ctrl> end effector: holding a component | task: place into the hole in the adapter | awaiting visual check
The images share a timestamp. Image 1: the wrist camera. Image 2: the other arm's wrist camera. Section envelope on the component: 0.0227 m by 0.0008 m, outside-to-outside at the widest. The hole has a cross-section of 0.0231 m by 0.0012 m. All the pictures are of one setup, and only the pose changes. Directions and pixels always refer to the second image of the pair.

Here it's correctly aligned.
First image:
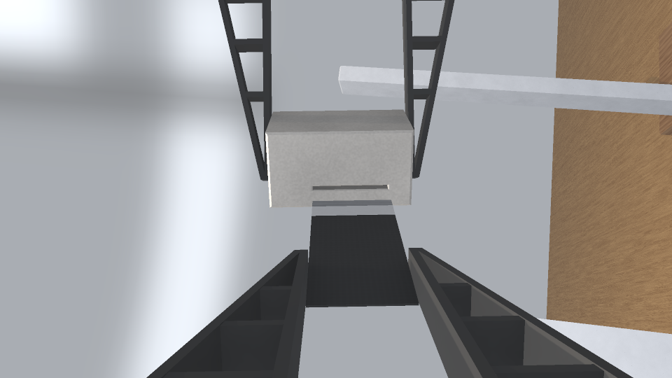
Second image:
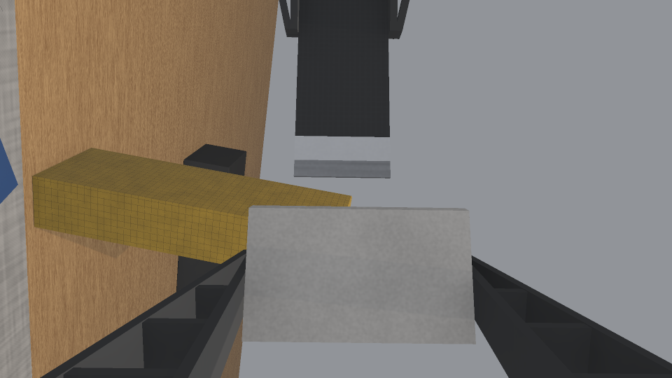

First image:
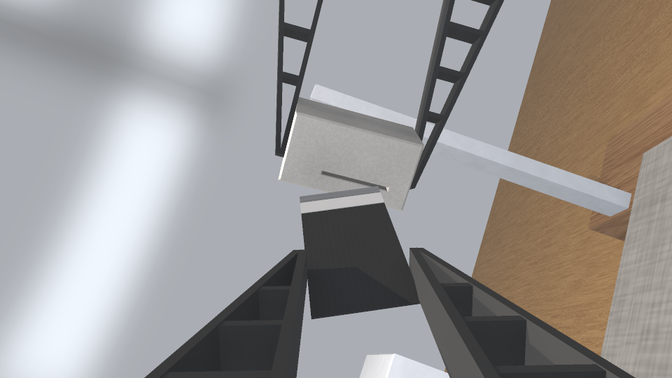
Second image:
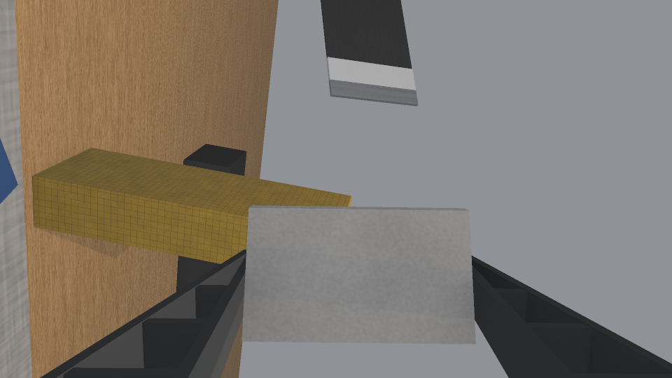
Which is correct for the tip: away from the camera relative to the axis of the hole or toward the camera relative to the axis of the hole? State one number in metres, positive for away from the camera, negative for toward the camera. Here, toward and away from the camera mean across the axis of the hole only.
-0.0040
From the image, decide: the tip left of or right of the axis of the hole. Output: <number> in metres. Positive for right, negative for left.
0.0079
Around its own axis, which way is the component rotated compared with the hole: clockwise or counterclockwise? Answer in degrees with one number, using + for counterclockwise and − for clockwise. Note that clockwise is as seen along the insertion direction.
21.3
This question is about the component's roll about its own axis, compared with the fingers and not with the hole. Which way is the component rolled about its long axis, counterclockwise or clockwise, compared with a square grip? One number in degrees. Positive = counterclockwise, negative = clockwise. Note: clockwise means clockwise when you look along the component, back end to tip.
4.9
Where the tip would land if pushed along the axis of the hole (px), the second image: [376, 219]
